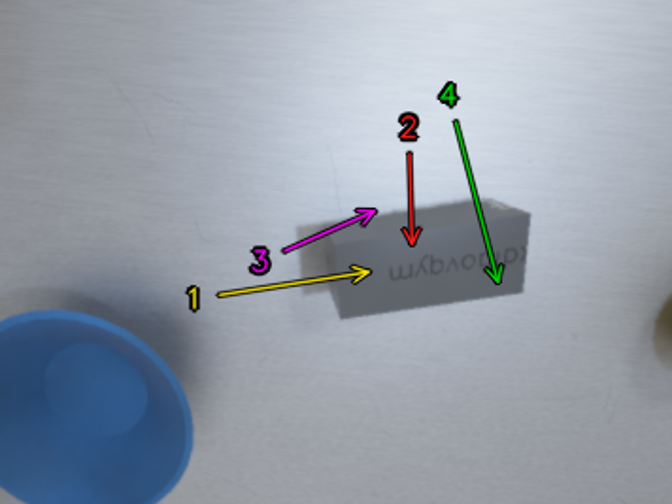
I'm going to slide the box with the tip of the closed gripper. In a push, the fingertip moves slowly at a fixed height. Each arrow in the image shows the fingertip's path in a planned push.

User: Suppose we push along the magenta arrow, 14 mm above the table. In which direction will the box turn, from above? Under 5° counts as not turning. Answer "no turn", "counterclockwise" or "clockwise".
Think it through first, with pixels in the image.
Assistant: The push goes from (284, 251) to (374, 211).
In the image, it goes mostly right.
The center of mass is at (417, 256). Projected to the push's height, it's at (413, 253).
The push's line passes above the center of mass.
Pushing right, above the center of mass, turns it clockwise.
Answer: clockwise
